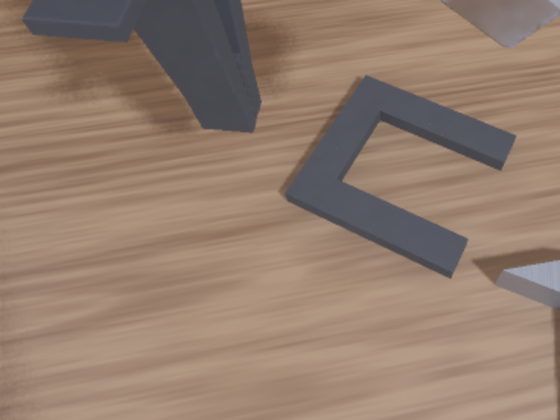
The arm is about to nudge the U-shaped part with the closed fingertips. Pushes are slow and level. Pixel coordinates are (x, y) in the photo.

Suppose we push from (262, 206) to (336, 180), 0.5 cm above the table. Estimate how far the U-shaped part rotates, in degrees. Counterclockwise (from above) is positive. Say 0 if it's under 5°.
0
